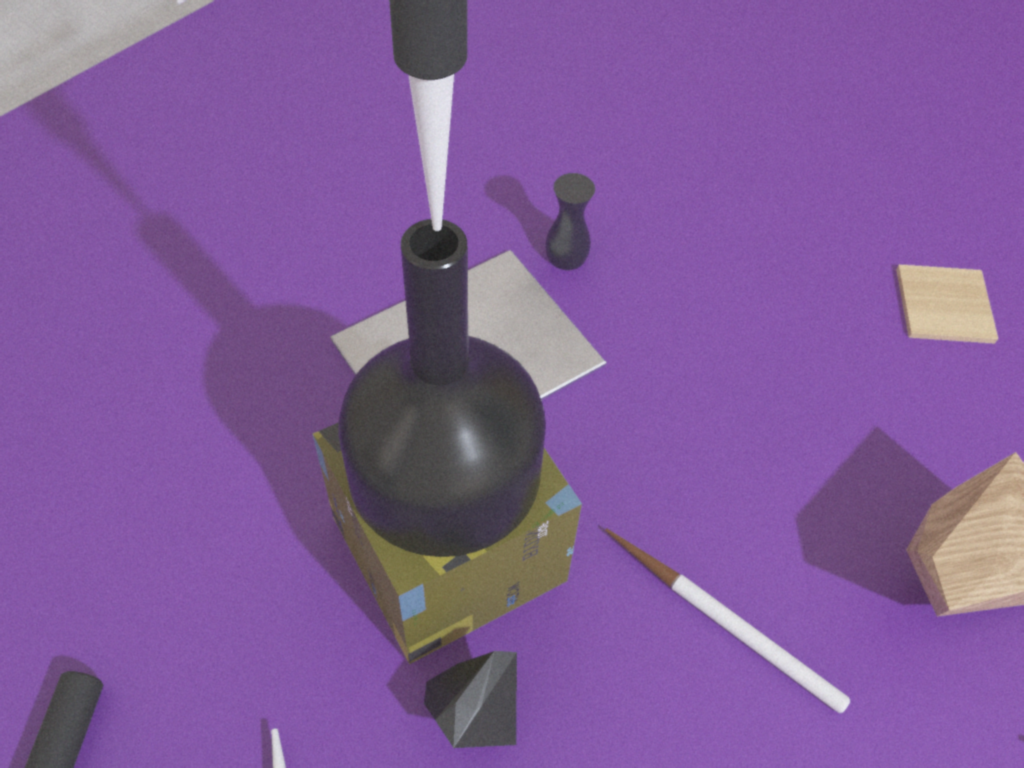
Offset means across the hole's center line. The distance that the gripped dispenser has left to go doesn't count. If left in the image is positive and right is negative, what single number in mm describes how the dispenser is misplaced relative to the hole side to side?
-1 mm

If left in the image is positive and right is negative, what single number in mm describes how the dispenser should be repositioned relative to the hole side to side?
+1 mm

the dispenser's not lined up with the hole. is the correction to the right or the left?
to the left
